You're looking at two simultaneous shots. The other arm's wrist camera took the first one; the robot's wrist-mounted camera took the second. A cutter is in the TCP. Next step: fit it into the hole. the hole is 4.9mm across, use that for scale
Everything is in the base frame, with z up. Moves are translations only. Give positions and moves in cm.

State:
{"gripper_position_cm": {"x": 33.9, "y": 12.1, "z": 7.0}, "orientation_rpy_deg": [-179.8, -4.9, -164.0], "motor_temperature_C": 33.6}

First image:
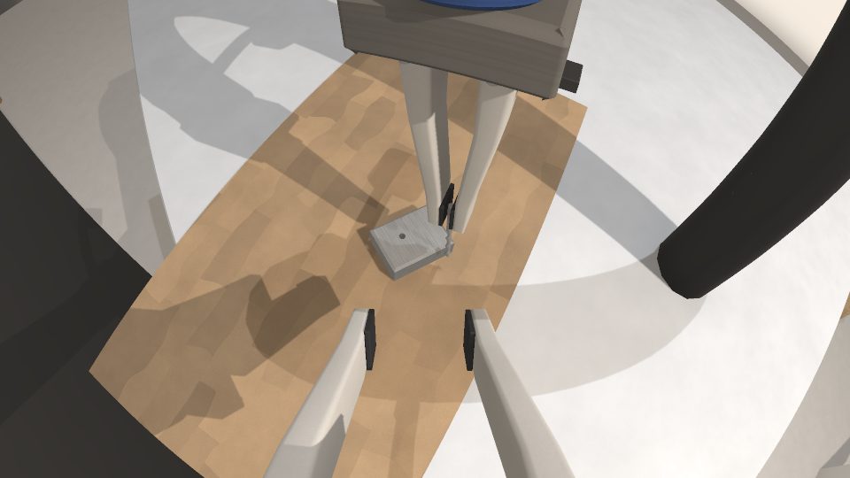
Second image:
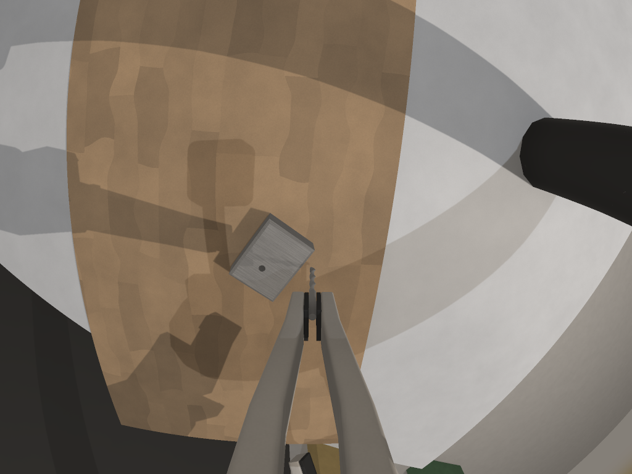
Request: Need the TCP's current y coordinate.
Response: 12.1
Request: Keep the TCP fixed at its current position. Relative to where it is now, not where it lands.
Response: {"x": 0.0, "y": 0.0, "z": 0.0}
